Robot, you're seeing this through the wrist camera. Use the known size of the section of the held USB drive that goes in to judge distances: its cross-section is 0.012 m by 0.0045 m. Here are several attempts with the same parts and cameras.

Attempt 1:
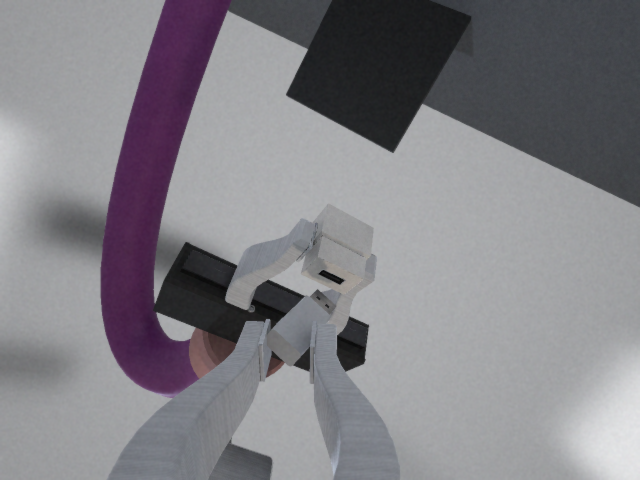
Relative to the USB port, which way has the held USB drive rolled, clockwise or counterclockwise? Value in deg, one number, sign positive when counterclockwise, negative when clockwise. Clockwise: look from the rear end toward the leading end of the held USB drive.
2
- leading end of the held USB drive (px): [324, 300]

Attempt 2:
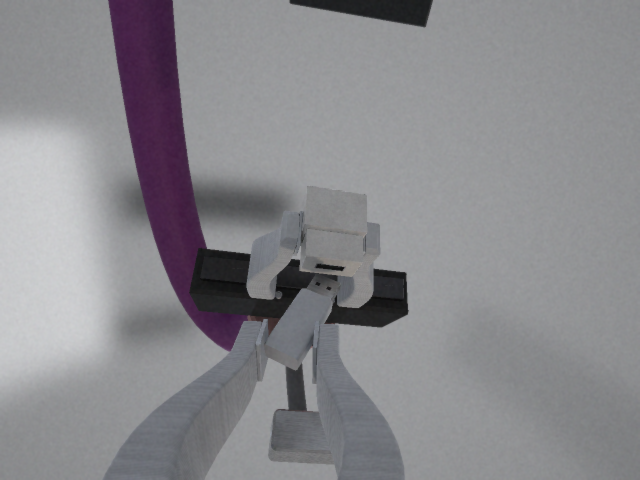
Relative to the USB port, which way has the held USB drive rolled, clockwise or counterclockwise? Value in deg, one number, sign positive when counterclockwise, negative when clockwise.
12
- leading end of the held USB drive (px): [328, 281]

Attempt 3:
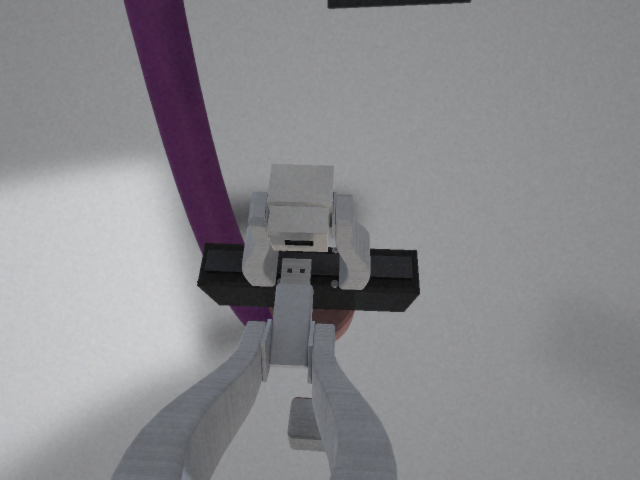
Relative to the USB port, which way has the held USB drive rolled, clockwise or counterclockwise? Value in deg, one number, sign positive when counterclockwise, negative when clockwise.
0
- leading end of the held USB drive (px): [297, 260]

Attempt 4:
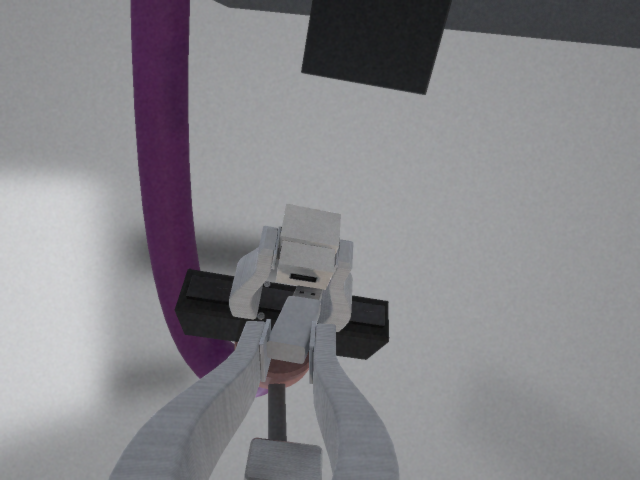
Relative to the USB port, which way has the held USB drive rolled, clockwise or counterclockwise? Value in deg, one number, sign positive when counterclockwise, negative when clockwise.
12
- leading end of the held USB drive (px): [309, 291]

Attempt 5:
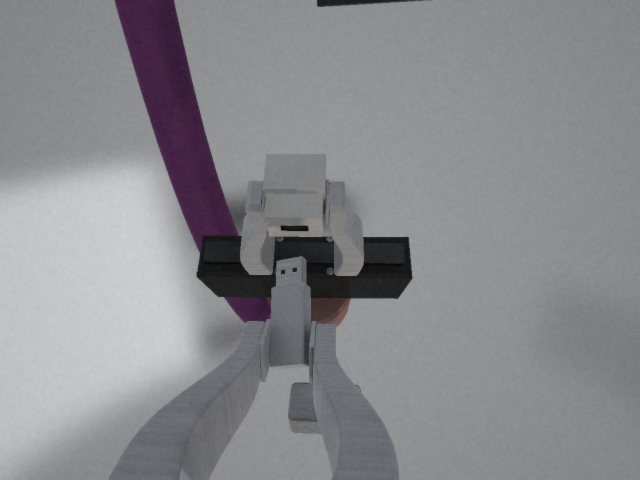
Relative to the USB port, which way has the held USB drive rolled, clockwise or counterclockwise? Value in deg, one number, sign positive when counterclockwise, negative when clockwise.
22
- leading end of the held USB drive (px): [291, 260]

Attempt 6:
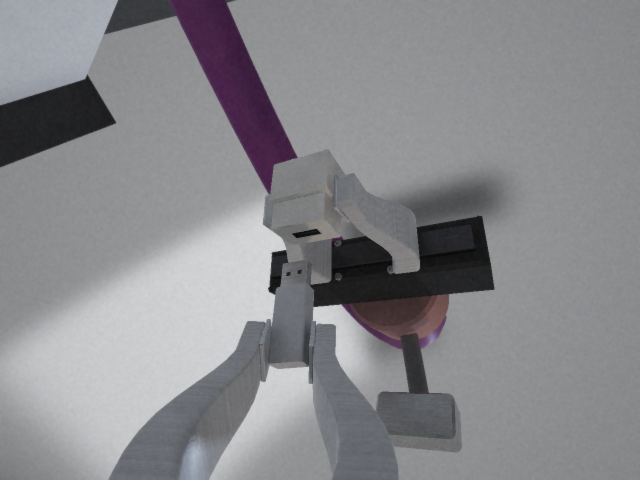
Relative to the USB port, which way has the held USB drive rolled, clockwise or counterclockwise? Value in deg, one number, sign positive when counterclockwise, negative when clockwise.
-2
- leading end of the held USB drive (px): [297, 263]

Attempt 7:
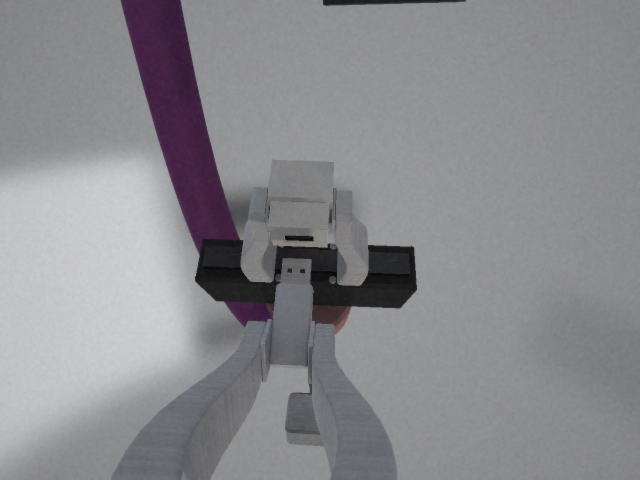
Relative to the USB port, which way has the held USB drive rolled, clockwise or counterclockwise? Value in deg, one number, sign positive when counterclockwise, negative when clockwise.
0
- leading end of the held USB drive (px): [297, 260]

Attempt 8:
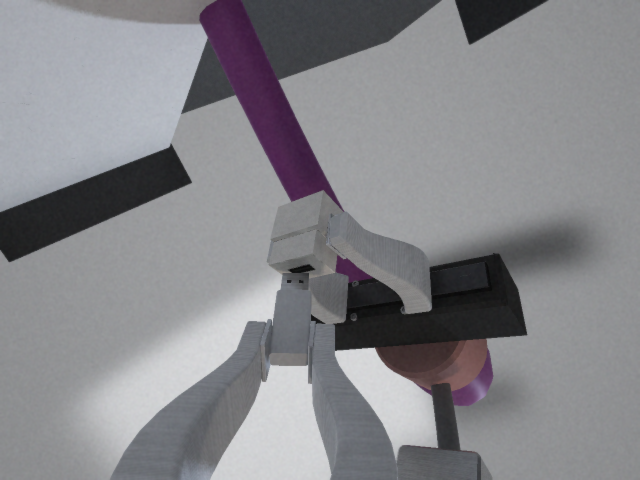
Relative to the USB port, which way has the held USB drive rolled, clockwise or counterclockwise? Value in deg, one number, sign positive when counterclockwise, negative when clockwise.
-35
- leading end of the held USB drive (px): [296, 276]
